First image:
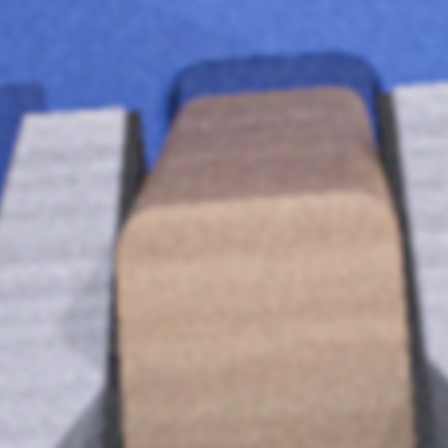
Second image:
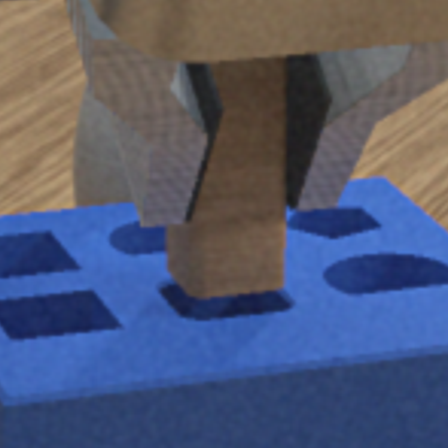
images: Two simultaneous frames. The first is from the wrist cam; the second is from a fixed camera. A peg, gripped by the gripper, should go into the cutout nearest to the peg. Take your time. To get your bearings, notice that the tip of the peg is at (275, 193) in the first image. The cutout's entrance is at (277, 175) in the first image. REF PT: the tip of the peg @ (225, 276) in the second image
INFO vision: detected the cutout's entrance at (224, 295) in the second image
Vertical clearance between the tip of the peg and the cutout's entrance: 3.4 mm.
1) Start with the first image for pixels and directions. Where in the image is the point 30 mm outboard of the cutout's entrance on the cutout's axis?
(271, 260)
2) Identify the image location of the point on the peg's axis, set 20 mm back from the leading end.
(271, 249)
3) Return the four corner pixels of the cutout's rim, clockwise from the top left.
(162, 70), (377, 54), (393, 280), (175, 298)
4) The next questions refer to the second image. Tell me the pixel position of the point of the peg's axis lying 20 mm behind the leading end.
(225, 159)
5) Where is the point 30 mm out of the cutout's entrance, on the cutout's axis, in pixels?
(225, 118)
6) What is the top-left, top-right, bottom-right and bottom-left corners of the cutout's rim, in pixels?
(152, 282), (261, 270), (298, 308), (187, 321)
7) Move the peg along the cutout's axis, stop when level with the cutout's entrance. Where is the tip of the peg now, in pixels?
(225, 297)
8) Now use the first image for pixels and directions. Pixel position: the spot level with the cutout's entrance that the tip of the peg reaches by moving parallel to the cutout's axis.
(275, 185)
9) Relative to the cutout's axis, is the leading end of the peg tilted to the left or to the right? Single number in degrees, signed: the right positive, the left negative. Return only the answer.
0
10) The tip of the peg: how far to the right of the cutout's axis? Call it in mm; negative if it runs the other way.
0
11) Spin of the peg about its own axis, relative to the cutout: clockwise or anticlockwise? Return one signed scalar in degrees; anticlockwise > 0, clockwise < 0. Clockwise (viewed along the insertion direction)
0
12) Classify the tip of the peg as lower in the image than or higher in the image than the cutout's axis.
Lower
